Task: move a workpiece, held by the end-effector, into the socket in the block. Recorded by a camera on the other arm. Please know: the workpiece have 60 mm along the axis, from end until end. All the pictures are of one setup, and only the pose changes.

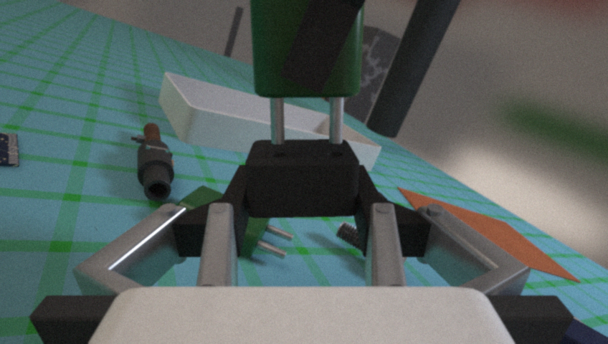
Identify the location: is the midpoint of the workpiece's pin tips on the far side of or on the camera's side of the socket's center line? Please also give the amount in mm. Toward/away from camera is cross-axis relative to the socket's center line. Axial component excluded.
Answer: 0.0 mm
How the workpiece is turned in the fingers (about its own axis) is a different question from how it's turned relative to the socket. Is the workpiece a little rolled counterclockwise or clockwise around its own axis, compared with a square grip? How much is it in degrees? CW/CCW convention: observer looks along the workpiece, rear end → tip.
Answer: 0°
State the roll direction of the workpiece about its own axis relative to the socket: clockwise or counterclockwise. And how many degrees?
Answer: 0°
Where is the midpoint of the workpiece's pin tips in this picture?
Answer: (306, 143)

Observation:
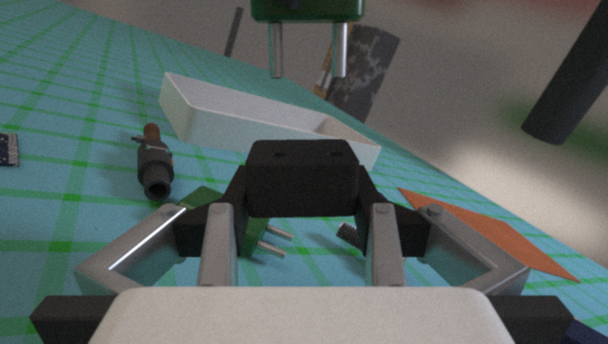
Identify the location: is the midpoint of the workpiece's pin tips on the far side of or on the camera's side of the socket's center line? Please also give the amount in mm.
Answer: 0.0 mm
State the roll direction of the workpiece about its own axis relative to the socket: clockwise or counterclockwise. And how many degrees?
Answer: 0°
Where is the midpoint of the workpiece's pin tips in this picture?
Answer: (307, 78)
